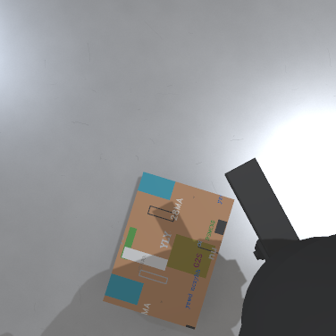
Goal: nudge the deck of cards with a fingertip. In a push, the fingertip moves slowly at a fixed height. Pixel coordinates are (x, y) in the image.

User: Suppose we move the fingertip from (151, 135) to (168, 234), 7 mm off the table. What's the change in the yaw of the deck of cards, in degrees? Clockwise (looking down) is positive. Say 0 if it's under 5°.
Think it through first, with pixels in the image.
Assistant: In the image, it goes mostly down.
The center of mass is at (170, 248).
The push's line passes through the center of mass.
Pushing down, through the center of mass, slides it with almost no turn.
Answer: 0
